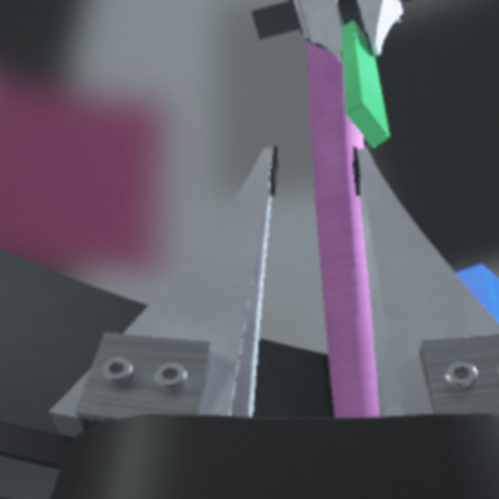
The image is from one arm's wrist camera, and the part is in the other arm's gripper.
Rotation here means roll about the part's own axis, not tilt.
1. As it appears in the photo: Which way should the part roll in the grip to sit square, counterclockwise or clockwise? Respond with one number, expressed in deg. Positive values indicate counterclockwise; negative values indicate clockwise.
-22
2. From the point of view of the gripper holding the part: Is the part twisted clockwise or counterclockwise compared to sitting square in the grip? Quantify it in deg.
clockwise, 22 degrees
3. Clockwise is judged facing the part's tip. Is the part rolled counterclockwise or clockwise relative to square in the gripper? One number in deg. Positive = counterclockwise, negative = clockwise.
22
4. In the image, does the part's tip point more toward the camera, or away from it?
toward
